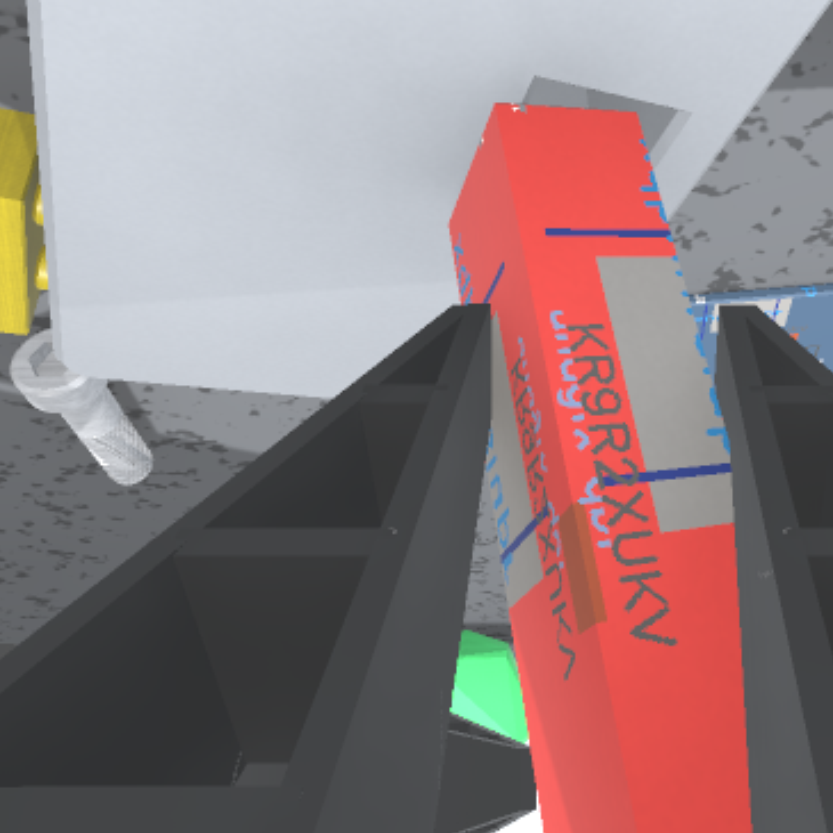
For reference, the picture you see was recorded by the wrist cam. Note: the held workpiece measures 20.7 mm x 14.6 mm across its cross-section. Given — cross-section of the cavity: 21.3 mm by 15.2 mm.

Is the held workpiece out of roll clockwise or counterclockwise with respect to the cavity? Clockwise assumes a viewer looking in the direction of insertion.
counterclockwise

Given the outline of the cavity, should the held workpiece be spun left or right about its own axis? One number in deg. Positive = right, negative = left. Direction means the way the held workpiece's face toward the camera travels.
3

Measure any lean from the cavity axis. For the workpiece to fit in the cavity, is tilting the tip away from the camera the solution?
Yes

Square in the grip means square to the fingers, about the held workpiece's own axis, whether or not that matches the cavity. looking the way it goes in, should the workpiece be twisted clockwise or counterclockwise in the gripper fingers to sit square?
counterclockwise

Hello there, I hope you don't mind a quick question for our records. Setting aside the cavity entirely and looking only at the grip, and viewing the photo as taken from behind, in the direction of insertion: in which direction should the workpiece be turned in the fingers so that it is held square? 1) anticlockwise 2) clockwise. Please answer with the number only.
1

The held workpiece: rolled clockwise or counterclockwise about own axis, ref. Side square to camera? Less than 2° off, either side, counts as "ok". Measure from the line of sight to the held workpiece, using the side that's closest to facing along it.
clockwise

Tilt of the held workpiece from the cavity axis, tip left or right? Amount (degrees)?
left, 7°

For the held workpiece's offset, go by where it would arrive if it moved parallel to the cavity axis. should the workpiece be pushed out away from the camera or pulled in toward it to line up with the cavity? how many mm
pushed out away from the camera, 3.0 mm

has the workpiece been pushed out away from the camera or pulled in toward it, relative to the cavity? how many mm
pulled in toward the camera, 3.0 mm

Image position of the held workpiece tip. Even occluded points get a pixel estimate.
(536,164)

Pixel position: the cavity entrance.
(574,166)

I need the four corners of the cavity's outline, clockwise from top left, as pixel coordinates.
(541,85), (680,117), (602,233), (478,212)

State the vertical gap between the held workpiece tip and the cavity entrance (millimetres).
1.8 mm

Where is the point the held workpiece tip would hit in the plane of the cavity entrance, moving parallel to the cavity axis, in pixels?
(535,151)

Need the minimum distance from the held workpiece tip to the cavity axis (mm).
5.0 mm
